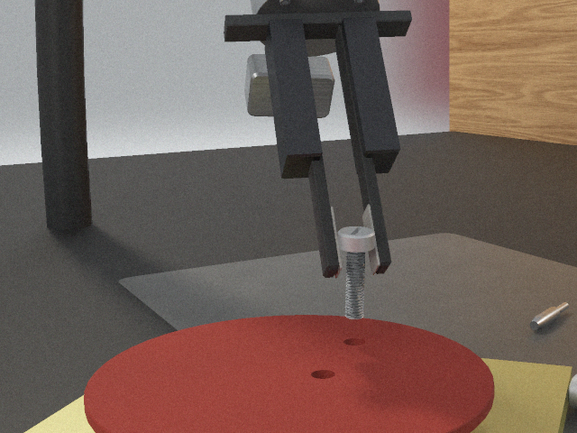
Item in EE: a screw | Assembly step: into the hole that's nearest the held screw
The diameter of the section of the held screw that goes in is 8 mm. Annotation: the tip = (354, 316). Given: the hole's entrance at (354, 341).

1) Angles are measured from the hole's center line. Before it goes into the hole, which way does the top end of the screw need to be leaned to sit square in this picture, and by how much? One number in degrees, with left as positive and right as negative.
2.3°
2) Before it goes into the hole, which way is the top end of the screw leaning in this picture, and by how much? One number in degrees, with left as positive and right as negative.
-2.3°
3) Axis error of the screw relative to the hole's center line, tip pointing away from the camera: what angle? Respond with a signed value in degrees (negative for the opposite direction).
+5.3
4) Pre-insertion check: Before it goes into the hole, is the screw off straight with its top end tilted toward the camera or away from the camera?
Its top end is tilted 5.3° toward the camera.
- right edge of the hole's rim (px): (365, 341)
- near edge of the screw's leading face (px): (354, 319)
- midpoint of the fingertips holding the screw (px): (357, 271)
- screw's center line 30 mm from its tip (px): (355, 247)
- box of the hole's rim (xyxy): [343, 338, 365, 345]
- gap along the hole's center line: 11 mm
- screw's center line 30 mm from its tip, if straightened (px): (353, 246)
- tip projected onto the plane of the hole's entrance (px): (354, 341)
